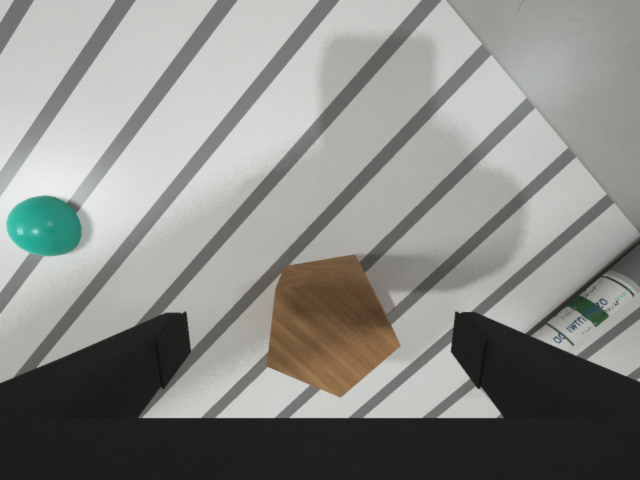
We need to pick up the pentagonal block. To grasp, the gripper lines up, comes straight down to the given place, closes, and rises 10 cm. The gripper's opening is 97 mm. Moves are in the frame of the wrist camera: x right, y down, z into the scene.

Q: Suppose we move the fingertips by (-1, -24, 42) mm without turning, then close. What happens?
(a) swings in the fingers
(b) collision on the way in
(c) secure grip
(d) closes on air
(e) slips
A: e
